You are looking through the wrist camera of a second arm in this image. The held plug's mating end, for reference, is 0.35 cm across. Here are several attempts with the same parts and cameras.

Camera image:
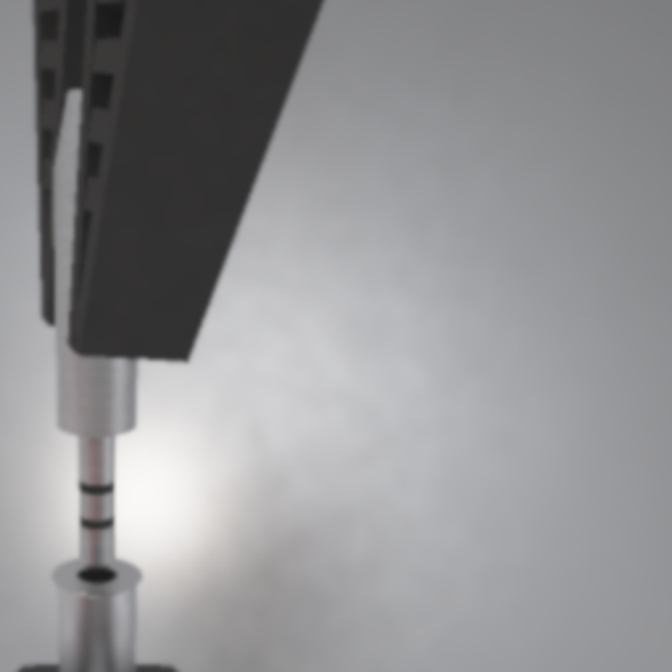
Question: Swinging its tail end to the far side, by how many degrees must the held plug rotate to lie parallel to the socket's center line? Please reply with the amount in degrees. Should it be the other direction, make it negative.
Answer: 0
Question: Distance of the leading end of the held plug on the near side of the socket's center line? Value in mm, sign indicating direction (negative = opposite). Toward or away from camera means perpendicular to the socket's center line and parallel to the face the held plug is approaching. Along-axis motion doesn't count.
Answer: 0.0
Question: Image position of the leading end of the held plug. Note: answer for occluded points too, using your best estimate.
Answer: x=97, y=563

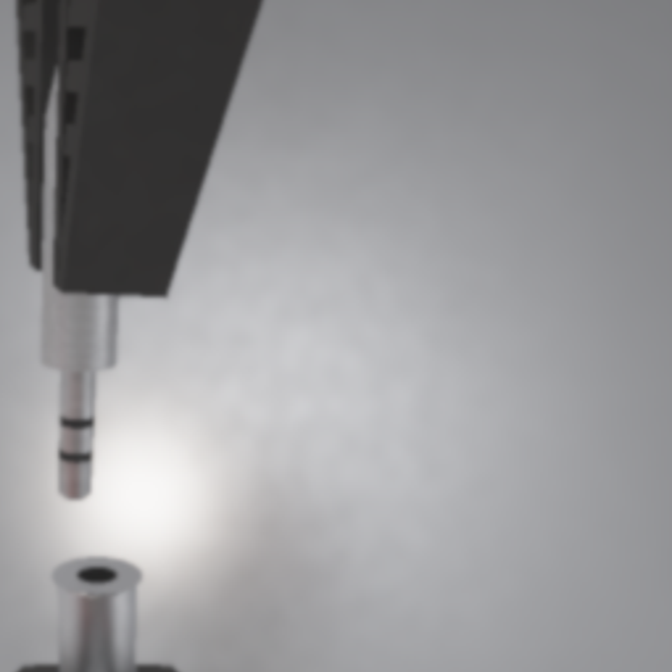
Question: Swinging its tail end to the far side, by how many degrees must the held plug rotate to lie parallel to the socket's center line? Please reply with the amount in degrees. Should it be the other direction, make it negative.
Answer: -1
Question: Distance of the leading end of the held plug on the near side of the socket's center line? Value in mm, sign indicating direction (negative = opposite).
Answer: -7.5
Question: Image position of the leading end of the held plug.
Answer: x=74, y=496

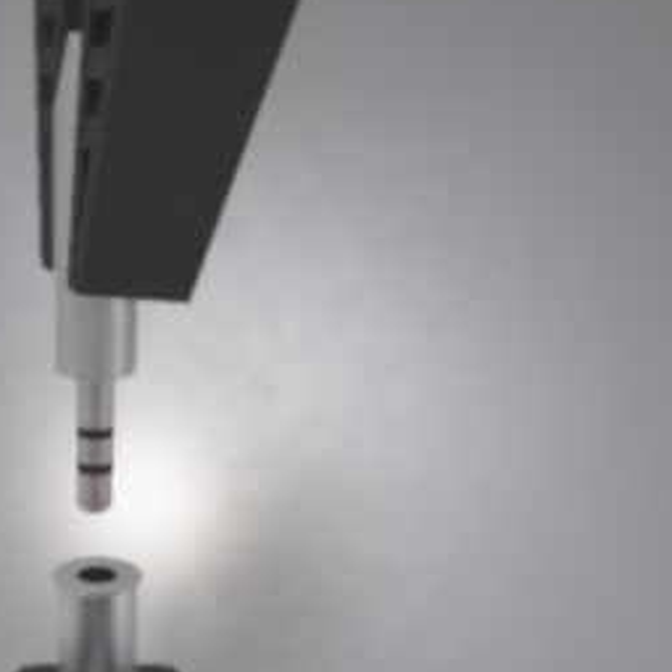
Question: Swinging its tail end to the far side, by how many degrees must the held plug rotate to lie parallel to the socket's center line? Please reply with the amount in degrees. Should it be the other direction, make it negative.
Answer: +1
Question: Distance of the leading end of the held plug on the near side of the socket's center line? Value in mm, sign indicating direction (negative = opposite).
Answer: -1.1
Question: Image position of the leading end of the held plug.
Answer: x=95, y=509

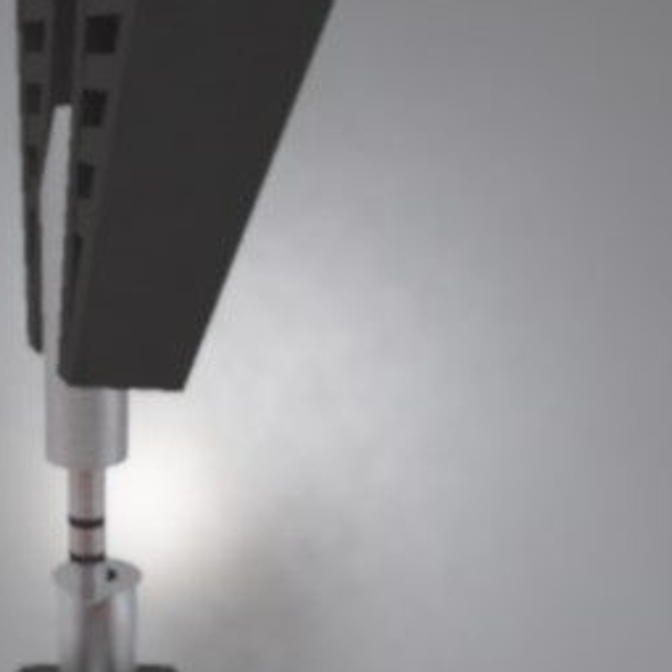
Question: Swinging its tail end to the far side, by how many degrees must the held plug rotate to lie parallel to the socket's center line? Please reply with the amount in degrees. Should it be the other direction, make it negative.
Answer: 0
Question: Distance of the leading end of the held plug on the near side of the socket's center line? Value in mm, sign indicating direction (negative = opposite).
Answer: +5.4
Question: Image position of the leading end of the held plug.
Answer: x=87, y=598

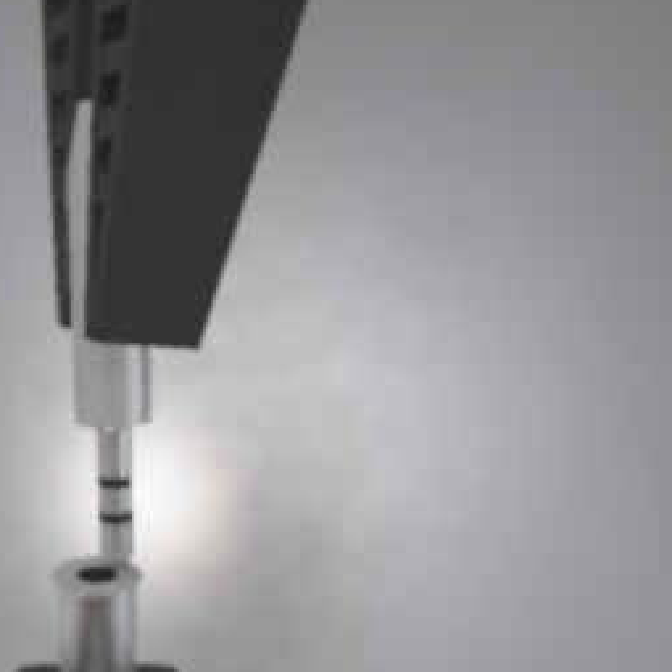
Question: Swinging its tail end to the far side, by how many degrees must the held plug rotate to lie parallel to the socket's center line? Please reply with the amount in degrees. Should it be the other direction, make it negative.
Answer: -7
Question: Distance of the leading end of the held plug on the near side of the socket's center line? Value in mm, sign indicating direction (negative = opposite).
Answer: -3.1
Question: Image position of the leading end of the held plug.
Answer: x=117, y=559

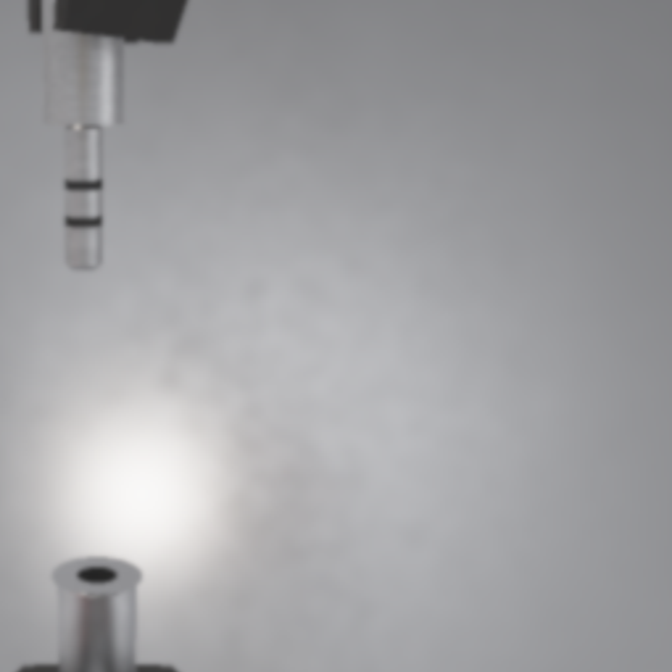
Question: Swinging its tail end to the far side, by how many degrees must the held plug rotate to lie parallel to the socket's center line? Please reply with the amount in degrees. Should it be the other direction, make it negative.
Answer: 0
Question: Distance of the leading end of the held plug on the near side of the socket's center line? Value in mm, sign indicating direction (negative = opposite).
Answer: -8.0
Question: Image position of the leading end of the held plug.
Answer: x=83, y=268

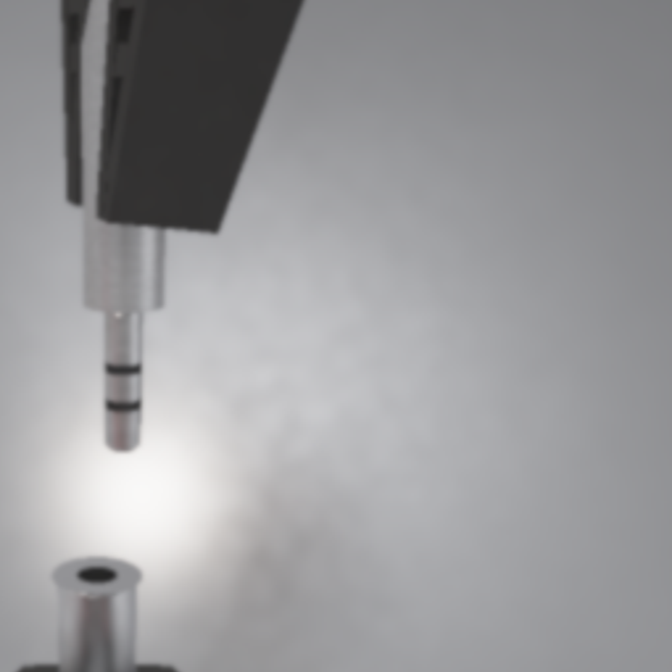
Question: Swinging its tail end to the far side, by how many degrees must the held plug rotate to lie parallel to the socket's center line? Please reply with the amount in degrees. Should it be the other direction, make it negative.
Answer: 0
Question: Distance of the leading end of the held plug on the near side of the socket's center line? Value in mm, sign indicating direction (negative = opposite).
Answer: -2.0
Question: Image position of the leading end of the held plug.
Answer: x=122, y=449

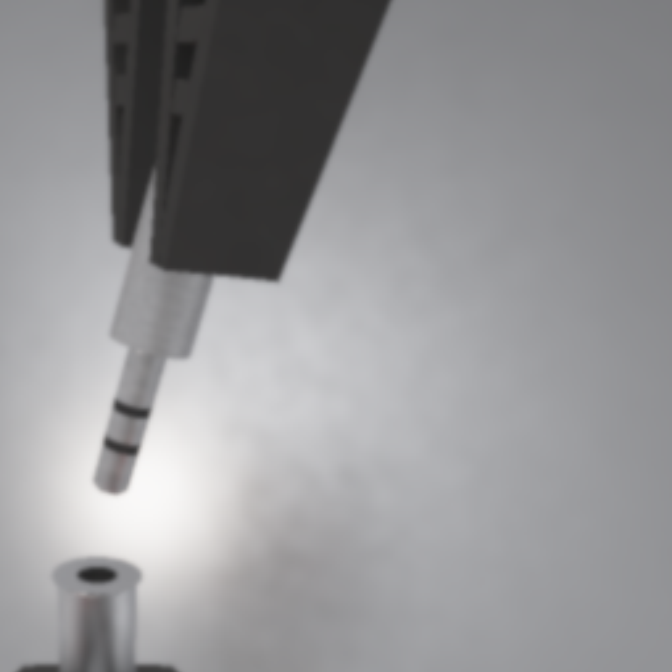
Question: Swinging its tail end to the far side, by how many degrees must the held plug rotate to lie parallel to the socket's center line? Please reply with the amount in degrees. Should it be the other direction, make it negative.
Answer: 0
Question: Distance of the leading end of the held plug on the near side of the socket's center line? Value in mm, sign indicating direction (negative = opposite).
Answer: +4.2
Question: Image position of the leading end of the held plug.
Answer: x=109, y=490
